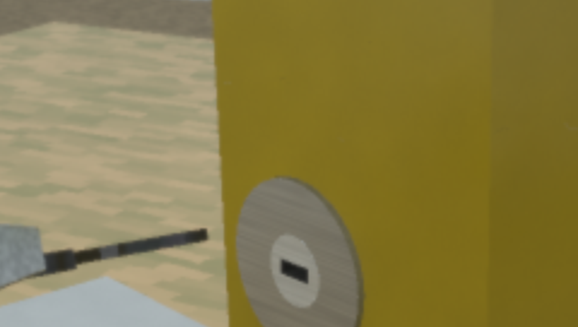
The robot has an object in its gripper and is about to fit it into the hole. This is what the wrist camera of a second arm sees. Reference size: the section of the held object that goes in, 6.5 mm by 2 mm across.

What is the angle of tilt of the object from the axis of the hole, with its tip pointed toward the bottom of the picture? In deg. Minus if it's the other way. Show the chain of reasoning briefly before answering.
Tip at [204, 234]
20 mm back along its center line: [89, 255]
If it were straight, that would be at [95, 266]
The difference has a component of 12.8 px toward the top of the picture
At about 6.76 px/mm, that's 12.8 / 6.76 = 1.9 mm
Its tail end leans asin(1.9 / 20) = 5° that way, so its tip points toward the bottom of the picture
So: 5
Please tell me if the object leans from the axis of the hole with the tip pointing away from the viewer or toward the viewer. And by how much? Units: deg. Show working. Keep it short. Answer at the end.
If it were straight, the object would be seen about 57° from end-on
It's seen about 60° from end-on
Its tail end leans 60 - 57 = 3° away from the viewer, so its tip points toward the viewer
So: toward, 3°
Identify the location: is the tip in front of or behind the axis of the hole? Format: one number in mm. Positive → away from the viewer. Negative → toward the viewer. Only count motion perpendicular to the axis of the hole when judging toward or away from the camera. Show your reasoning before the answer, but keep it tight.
Tip at [204, 234], hole at [294, 271]
Gap along the axis ≈ 17.2 mm
Pushed straight in, it lands at [289, 209]
Its miss has a component of 13.8 px toward the viewer
Scale that way ≈ 3.61 px/mm
Offset = 13.8 / 3.61 = 3.8 mm
So: -3.8
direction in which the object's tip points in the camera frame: [0.81, -0.17, 0.56]
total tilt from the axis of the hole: 6°
